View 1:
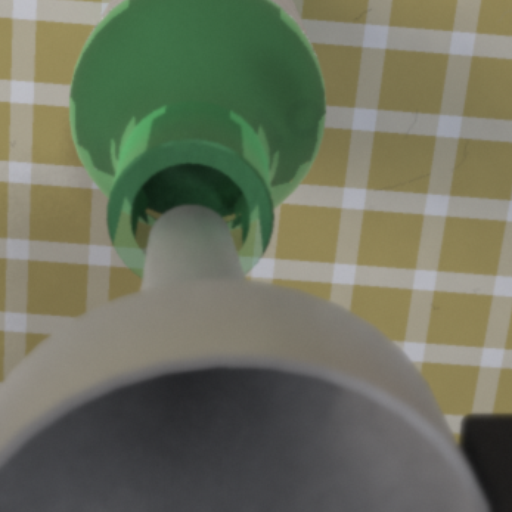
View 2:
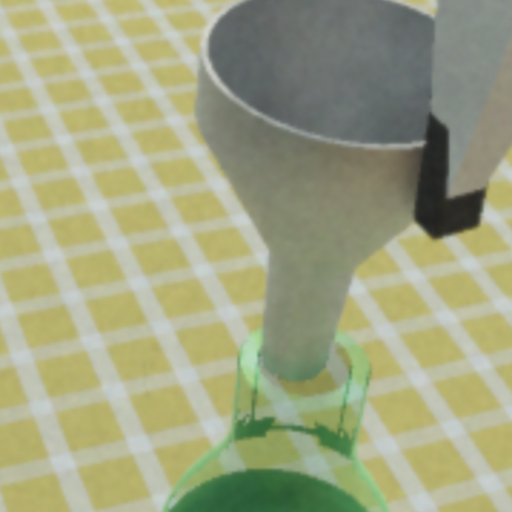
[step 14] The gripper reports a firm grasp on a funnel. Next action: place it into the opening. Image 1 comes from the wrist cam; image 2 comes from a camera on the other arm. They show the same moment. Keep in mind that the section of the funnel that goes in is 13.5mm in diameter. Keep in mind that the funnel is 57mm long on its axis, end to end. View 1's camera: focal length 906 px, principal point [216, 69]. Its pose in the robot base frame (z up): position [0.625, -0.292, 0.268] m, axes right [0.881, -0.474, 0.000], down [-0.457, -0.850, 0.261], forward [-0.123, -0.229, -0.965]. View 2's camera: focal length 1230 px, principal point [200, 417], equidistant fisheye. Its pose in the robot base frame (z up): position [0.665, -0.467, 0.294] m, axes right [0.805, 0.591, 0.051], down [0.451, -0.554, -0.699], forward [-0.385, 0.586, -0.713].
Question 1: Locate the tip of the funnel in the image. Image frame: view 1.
[190, 243]

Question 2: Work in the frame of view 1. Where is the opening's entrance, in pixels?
[190, 219]

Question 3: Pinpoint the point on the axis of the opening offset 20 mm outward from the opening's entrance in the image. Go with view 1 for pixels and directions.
[185, 296]

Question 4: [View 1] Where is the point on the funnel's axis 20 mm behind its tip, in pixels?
[197, 325]

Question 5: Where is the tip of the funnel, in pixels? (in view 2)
[293, 356]

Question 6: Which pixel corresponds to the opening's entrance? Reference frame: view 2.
[305, 362]

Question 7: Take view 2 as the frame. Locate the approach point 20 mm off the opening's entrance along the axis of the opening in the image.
[319, 266]

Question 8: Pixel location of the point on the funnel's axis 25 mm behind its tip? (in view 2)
[316, 239]

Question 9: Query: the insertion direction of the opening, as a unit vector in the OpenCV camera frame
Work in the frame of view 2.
[-0.05, 0.70, 0.71]

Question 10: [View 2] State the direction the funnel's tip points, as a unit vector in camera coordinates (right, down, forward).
[-0.08, 0.65, 0.75]

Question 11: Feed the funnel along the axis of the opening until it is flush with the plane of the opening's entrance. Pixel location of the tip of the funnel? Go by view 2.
[292, 366]

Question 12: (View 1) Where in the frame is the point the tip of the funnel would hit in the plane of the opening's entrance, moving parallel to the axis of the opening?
[190, 236]

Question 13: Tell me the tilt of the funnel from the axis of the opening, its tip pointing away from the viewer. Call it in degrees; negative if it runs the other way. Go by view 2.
+3

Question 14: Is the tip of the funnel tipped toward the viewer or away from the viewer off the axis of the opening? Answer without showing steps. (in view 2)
away

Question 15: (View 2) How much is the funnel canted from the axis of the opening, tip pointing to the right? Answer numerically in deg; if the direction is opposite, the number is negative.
-2

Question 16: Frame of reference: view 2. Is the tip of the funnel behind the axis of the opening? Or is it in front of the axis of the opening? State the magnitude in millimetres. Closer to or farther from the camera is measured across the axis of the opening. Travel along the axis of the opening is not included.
1 mm in front

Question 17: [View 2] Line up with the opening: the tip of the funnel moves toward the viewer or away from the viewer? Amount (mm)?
1 mm away

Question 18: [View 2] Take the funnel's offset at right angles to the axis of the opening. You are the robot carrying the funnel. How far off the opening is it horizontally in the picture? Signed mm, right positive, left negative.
-2 mm

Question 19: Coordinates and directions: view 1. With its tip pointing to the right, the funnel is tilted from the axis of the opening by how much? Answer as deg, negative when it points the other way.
-4

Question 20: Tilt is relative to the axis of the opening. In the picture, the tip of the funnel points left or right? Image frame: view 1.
left
